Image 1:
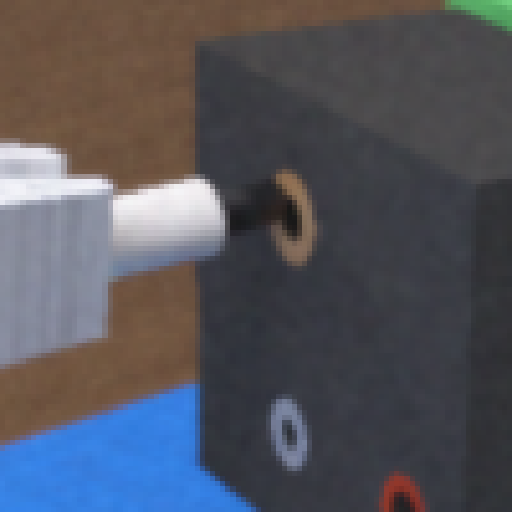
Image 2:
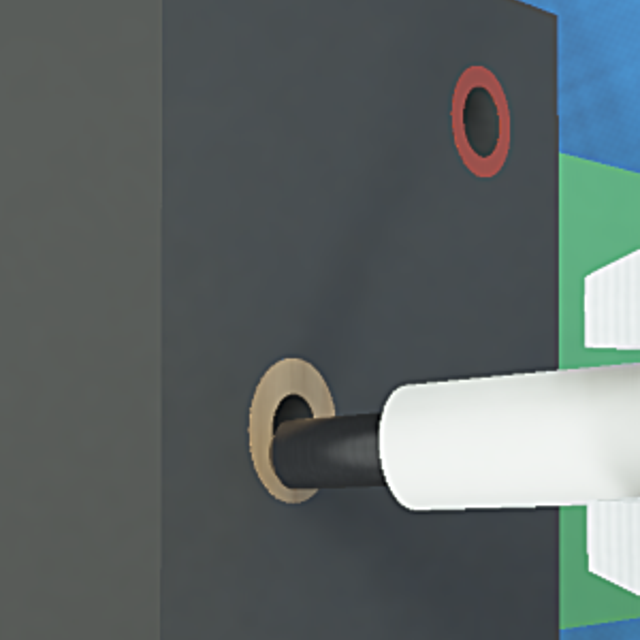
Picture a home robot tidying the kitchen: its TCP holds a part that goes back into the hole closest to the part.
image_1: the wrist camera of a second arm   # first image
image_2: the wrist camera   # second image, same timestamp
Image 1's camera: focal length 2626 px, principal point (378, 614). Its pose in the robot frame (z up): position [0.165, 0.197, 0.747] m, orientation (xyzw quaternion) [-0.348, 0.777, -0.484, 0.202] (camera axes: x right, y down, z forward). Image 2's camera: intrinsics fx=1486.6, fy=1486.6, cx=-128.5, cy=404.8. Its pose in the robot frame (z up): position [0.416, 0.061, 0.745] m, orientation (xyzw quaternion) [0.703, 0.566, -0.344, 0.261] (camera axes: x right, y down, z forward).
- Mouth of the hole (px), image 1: (291, 218)
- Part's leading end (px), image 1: (281, 200)
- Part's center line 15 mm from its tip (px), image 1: (176, 223)
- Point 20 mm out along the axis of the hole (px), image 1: (144, 241)
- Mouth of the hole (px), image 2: (293, 430)
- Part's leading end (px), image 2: (282, 455)
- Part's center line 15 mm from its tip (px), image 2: (465, 443)
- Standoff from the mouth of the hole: 0.3 mm
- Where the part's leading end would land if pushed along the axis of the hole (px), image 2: (279, 455)
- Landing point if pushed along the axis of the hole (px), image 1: (283, 199)
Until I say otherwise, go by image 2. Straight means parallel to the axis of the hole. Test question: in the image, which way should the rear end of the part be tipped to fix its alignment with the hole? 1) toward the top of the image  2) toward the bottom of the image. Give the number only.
2
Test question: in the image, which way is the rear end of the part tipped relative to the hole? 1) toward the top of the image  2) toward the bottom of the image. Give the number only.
1
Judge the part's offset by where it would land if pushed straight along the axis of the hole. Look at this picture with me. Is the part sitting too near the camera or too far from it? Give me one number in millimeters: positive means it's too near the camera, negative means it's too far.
+1.8 mm
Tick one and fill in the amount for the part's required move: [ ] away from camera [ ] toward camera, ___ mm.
Away from camera, 1.8 mm
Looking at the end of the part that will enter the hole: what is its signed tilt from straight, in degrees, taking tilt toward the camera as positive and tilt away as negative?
2°
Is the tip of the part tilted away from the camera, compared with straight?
No
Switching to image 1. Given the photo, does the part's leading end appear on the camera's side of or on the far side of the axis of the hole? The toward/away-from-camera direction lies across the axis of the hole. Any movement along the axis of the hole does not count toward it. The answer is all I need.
Far side
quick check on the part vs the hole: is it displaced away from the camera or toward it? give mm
away from the camera, 1.2 mm
